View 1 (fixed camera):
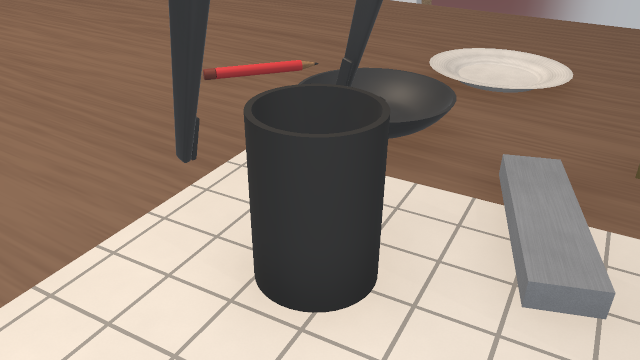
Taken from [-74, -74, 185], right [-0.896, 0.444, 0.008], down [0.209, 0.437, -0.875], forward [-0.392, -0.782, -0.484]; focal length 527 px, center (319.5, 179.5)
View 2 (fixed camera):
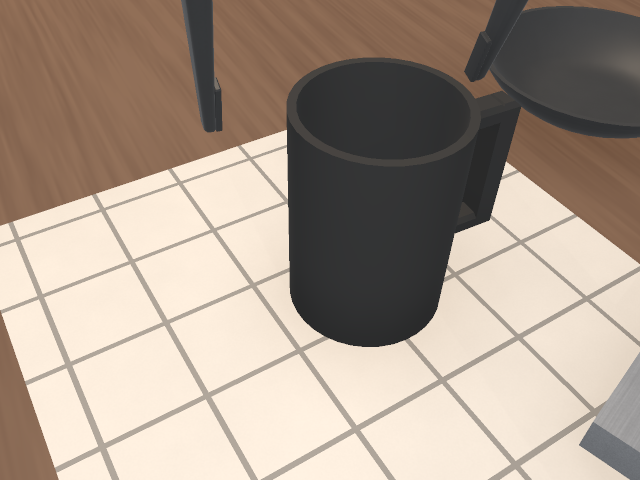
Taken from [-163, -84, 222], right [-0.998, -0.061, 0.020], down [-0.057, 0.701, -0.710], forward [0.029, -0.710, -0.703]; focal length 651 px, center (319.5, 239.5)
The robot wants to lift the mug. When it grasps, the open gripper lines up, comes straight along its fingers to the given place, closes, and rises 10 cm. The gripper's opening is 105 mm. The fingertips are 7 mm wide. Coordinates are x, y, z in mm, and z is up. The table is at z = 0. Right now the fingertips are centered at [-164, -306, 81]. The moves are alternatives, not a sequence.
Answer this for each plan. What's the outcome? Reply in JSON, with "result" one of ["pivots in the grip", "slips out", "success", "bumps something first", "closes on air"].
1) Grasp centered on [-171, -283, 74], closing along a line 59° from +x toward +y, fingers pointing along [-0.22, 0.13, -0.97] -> {"result": "success"}
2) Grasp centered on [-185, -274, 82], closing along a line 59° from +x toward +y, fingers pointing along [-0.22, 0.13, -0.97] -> {"result": "success"}
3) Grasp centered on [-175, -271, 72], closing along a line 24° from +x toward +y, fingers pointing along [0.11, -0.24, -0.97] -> {"result": "success"}
